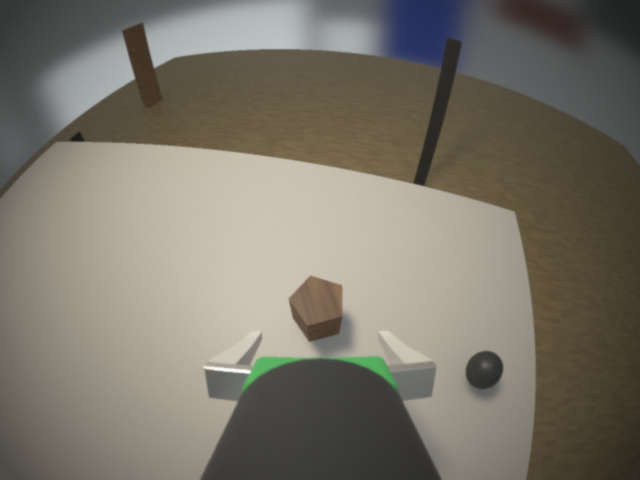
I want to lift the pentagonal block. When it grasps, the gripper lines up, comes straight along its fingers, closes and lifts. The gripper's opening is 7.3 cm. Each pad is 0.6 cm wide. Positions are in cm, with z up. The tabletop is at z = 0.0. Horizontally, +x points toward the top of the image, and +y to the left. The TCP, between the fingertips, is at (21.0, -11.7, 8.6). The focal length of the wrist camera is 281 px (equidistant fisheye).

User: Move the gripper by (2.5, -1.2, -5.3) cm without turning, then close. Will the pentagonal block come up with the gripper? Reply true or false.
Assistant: false
